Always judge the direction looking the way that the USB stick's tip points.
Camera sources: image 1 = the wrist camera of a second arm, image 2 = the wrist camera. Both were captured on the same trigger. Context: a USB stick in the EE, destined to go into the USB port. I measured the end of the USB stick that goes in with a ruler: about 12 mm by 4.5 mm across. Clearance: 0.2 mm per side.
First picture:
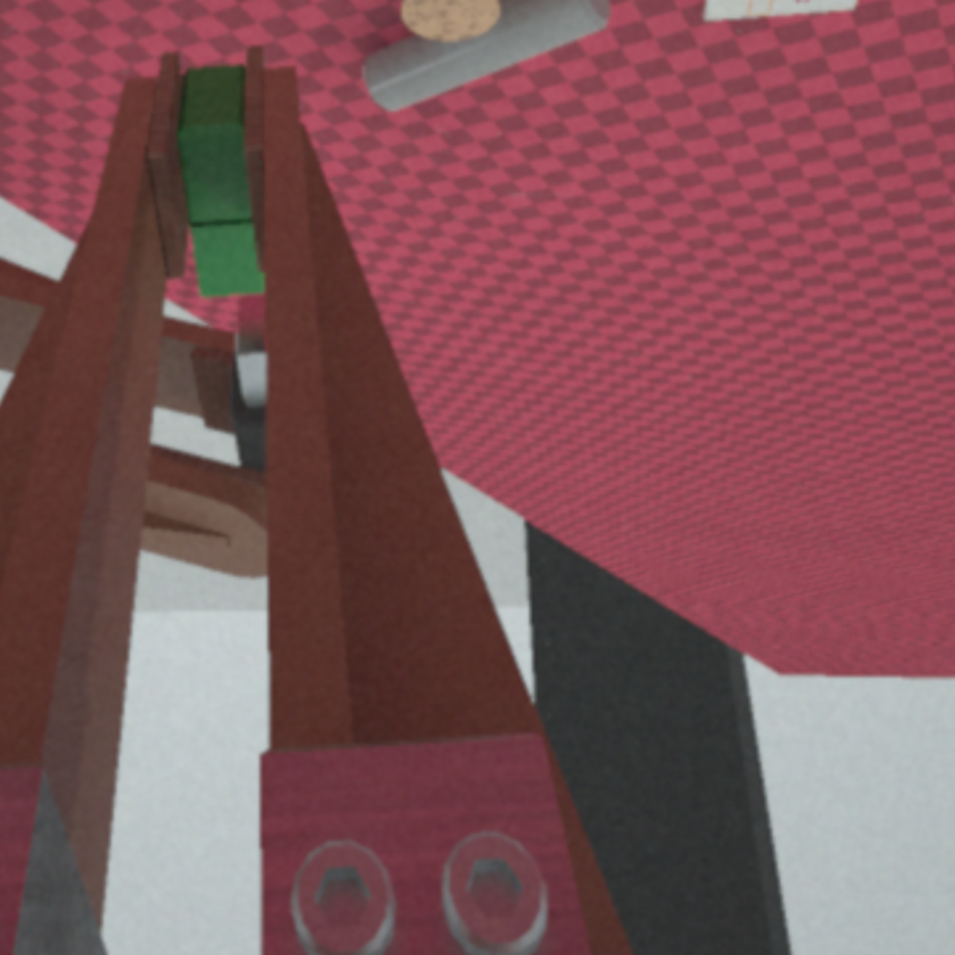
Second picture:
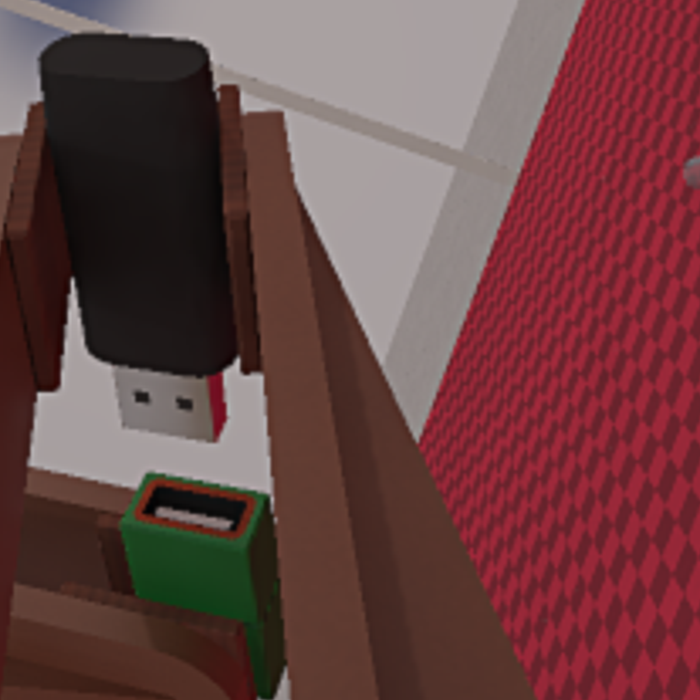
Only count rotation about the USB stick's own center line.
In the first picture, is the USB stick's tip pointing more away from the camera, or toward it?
Toward

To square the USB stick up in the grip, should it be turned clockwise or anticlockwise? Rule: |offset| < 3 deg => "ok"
Anticlockwise
